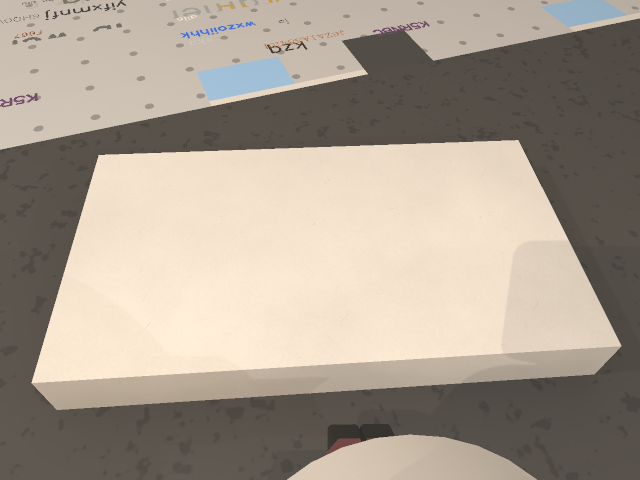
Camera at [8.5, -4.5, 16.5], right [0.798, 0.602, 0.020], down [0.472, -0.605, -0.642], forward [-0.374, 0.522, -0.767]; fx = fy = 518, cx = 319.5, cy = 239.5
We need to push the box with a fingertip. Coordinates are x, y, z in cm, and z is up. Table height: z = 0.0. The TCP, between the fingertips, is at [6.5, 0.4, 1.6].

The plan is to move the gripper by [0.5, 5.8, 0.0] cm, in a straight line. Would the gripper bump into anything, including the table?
Yes.

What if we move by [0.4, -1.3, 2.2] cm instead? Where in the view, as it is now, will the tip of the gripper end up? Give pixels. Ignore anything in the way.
[349, 463]
